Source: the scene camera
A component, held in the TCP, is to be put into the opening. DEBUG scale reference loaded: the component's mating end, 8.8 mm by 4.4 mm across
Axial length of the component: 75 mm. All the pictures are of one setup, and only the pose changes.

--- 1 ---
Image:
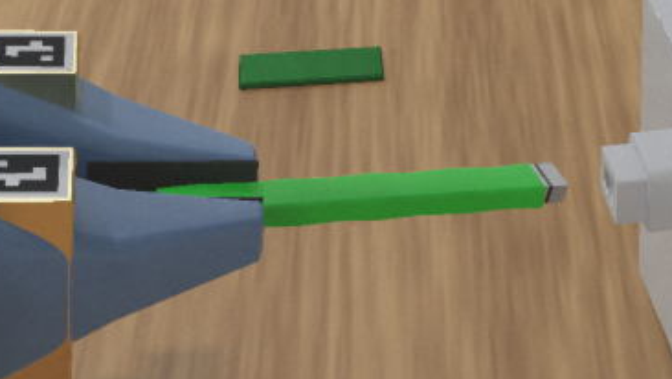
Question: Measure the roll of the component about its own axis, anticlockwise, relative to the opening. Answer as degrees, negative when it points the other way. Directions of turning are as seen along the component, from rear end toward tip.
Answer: 0
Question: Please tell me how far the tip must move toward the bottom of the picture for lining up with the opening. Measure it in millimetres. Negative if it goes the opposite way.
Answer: 1.2
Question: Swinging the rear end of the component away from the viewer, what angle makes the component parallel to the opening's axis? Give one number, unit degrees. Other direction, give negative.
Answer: 13
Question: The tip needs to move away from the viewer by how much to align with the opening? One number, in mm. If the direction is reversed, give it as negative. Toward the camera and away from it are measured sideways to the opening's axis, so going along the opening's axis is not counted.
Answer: 0.8

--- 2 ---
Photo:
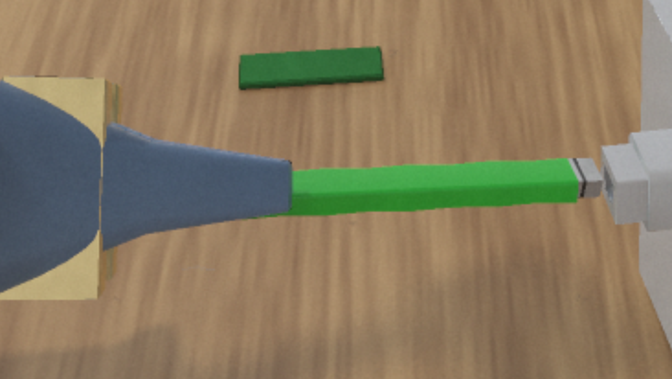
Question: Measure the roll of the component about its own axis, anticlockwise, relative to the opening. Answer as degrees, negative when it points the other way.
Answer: 0
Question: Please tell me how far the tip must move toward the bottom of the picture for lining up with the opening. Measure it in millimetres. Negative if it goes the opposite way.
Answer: 1.4
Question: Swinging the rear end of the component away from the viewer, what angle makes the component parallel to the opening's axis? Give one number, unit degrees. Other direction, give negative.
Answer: 5
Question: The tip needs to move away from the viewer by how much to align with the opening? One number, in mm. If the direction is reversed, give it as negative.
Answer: 1.2

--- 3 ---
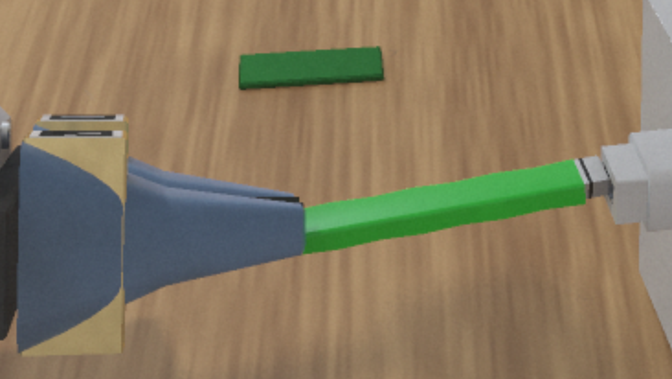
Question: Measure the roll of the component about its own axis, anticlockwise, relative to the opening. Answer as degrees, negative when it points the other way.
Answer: -2
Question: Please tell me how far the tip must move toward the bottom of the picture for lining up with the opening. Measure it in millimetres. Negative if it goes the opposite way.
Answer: 1.7
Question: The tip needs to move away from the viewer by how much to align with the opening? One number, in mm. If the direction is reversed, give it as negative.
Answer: -1.3

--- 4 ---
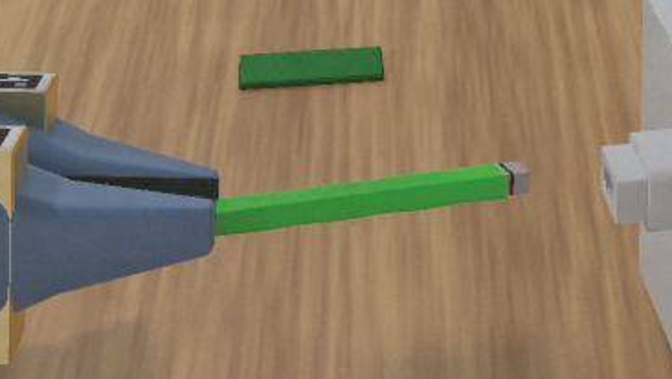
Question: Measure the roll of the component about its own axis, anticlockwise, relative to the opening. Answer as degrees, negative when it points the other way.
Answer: 16
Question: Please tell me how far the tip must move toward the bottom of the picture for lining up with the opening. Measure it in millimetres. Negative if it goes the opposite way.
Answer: 3.1
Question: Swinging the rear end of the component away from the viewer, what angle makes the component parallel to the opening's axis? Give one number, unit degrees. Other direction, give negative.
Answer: 6
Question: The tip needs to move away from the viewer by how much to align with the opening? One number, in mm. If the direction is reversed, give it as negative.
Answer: -1.3

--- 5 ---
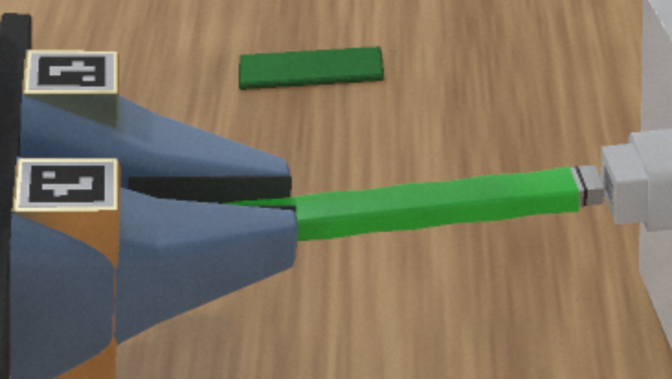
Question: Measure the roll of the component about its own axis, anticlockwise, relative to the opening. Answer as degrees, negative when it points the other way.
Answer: 0
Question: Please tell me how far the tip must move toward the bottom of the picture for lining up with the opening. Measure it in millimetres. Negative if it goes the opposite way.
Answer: 0.0
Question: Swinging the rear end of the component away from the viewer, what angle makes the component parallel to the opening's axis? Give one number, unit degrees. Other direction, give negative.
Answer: 0
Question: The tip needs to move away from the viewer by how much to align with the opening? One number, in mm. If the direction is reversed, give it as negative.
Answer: 0.0

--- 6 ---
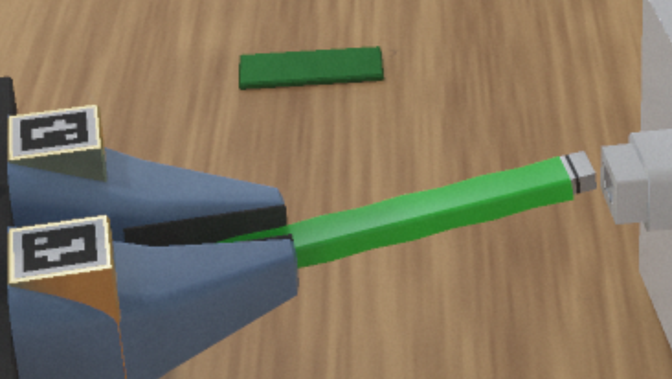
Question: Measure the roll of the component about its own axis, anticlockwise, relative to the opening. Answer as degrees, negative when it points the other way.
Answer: 0
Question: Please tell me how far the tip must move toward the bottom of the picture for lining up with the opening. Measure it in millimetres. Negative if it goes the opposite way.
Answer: 2.9
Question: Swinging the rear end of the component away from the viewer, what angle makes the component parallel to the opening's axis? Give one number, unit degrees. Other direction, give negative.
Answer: -2
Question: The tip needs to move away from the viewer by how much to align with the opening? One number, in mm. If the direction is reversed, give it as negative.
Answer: -1.3

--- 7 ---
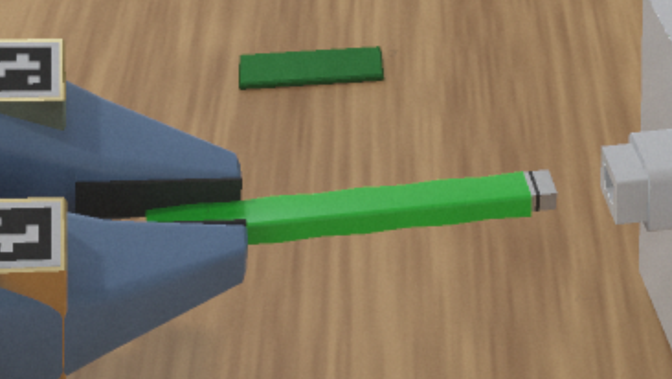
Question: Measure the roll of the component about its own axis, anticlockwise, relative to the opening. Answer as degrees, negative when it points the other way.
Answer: 0
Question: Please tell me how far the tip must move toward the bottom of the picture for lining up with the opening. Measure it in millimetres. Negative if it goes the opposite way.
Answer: 0.0
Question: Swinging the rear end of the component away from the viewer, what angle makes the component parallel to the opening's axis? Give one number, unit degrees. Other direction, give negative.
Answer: 0
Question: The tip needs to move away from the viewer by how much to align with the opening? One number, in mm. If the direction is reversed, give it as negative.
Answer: -0.1

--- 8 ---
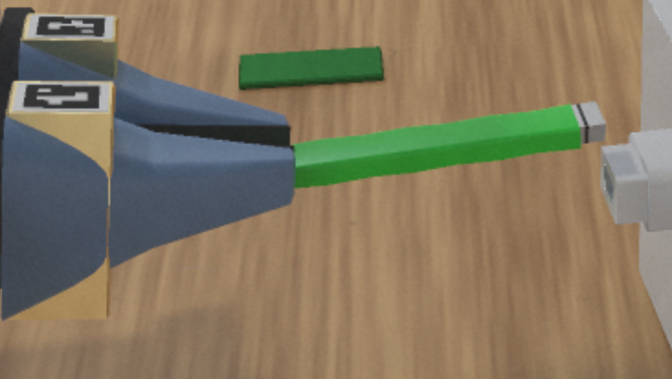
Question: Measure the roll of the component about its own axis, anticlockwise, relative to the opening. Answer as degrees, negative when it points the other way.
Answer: 0
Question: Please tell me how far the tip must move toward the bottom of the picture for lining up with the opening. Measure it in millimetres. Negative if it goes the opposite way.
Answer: 11.8
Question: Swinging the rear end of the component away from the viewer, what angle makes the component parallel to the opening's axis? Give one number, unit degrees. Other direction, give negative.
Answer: -2
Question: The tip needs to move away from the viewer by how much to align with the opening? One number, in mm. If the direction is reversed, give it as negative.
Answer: 6.2
